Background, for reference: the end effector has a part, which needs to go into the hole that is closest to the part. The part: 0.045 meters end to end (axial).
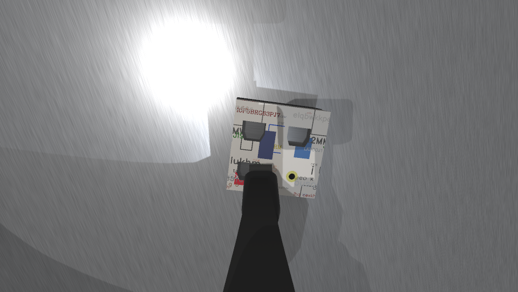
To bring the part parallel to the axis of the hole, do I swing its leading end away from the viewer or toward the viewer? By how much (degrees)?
Can't tell exactly from this view: somewhere between 4° toward and 28° away. A closer look or another angle would help.
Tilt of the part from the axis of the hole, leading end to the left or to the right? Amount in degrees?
Hard to tell from this view: probably between 17° left and 14° right. A closer look or another angle would help.
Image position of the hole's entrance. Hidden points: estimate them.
(248, 171)
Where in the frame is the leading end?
(260, 171)
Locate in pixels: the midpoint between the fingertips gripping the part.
(258, 189)
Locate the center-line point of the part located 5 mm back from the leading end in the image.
(260, 176)
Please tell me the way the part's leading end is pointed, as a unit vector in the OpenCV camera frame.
[0.00, -0.51, 0.86]
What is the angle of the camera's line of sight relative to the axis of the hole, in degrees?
18°
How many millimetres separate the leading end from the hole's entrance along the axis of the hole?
4.2 mm
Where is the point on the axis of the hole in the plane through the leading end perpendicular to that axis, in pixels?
(248, 173)
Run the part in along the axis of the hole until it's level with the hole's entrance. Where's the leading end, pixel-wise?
(260, 169)
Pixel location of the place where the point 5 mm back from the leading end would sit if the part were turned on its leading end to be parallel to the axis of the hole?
(261, 173)
